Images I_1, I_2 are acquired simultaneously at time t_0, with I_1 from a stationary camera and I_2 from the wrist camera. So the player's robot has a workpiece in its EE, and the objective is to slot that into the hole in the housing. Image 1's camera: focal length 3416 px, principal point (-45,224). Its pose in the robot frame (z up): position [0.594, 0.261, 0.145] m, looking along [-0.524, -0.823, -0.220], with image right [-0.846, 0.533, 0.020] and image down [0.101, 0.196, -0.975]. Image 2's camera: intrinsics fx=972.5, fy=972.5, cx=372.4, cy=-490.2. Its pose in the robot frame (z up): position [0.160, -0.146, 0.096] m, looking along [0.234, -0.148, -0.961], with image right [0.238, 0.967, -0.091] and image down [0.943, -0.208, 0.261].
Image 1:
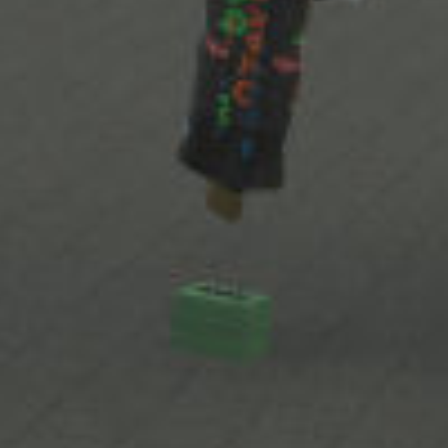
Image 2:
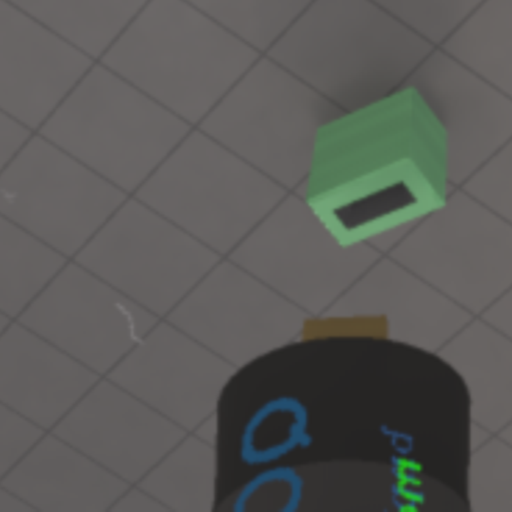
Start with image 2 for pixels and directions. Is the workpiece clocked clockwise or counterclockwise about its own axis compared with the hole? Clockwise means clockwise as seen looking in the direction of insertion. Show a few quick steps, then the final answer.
Across its tip, its midline runs from (306,327) to (385,323)
Matched to the hole, that would run from (312,343) to (379,307)
So it's rolled about 29° clockwise
=> Clockwise
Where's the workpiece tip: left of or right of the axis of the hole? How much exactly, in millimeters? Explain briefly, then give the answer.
Tip at (346,325), hole at (374,206)
Gap along the axis ≈ 13.1 mm
Pushed straight in, it lands at (359,203)
Its miss has a component of 15.4 px left
Scale that way ≈ 8.78 px/mm
Offset = 15.4 / 8.78 = 1.8 mm
=> Left, 1.8 mm
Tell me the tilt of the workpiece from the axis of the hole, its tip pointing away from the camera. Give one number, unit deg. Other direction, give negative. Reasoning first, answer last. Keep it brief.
Tip at (346,325)
10 mm back along its center line: (343,434)
If it were straight, that would be at (333,442)
The difference has a component of 8.2 px toward the camera
At about 7.74 px/mm, that's 8.2 / 7.74 = 1.1 mm
Its tail end leans asin(1.1 / 10) = 6° that way, so its tip points away from the camera
=> 6
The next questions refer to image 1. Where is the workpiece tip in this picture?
(222,213)
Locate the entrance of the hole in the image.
(222,293)
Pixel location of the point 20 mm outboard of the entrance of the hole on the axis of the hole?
(227,175)
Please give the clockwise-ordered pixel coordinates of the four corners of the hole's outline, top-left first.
(192,290), (204,286), (252,296), (241,299)
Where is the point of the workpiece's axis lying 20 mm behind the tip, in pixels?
(242,97)
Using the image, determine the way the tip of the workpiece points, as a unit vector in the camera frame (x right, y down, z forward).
[-0.14, 0.95, 0.27]
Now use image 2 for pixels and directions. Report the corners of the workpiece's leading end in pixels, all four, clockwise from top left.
(305,319), (385,314), (386,332), (307,336)
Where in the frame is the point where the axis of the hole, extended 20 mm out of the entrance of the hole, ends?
(355,407)
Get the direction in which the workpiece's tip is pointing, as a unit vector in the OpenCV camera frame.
[0.00, -0.17, 0.99]
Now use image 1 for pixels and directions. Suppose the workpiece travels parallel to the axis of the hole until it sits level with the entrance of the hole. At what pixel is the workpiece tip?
(219,290)
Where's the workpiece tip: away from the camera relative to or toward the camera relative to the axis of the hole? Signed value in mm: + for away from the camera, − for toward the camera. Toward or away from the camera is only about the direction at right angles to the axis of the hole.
1.7
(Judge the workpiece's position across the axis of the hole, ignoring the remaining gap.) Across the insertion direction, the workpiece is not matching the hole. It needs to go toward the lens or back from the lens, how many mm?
Toward the lens, 1.7 mm.
